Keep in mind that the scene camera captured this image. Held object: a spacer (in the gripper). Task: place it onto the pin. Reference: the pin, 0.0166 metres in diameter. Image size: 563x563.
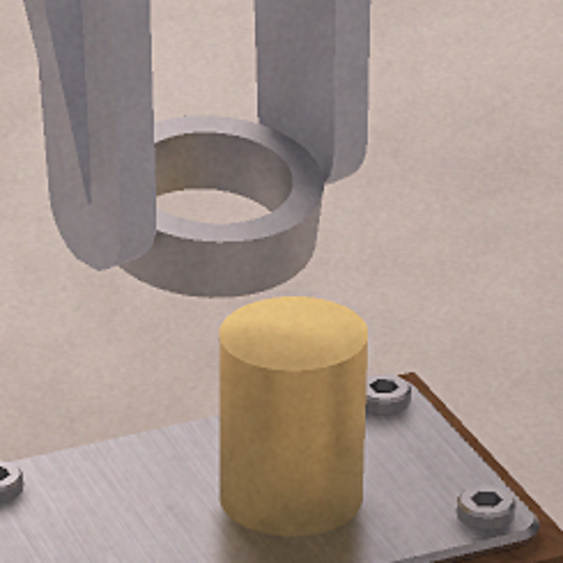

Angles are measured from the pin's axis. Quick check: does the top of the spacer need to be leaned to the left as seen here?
Yes.

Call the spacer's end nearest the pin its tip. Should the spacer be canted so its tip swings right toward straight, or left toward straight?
Right

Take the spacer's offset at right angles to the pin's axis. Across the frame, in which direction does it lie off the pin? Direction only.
left

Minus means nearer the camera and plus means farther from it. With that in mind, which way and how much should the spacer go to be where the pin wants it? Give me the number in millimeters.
-2 mm

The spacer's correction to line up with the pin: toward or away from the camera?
Toward

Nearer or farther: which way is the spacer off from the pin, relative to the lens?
Farther

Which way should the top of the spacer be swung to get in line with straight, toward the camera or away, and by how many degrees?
Away from the camera, 7°

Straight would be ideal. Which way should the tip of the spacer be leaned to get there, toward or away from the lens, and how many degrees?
Toward the lens, 7°

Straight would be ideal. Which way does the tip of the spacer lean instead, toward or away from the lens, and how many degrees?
Away from the lens, 7°
